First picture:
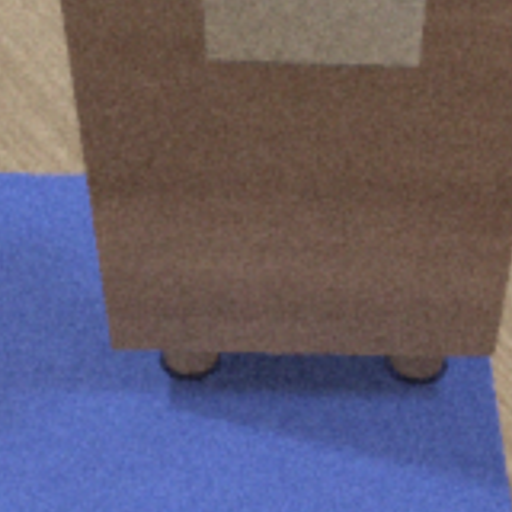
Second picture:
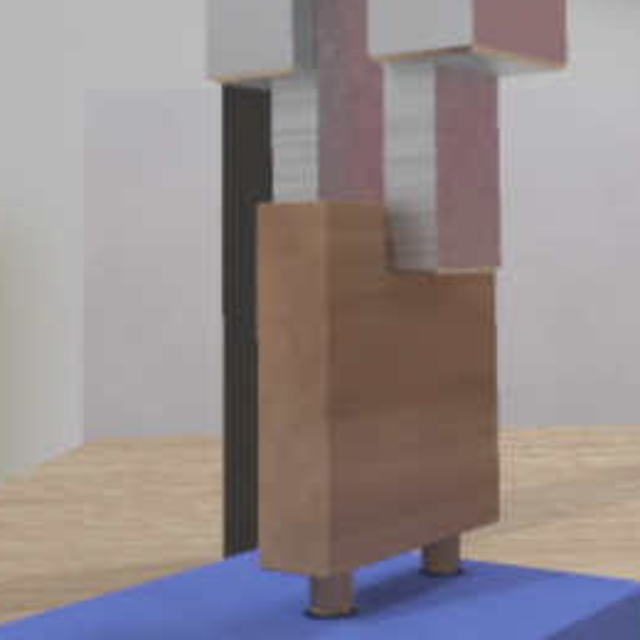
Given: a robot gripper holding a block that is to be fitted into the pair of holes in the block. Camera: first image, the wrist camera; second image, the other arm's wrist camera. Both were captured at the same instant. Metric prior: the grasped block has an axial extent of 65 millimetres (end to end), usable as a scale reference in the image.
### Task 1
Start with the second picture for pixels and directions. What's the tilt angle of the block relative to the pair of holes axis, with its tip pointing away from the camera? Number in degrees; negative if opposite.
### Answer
0
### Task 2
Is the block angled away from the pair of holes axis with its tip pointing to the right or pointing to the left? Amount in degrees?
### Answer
0°
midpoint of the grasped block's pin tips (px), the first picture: (304, 360)
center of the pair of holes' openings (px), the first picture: (304, 361)
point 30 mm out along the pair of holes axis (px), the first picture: (307, 175)
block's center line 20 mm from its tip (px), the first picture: (306, 242)
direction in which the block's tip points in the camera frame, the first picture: [-0.04, 0.71, 0.70]
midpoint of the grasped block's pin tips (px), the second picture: (389, 589)
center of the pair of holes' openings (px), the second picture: (389, 590)
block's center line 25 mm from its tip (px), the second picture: (387, 439)
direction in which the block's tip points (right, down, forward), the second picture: [0.02, 1.00, -0.08]
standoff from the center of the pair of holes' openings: 0.1 mm
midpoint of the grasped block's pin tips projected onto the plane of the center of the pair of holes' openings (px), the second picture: (389, 590)
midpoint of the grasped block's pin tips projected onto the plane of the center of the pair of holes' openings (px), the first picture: (304, 361)
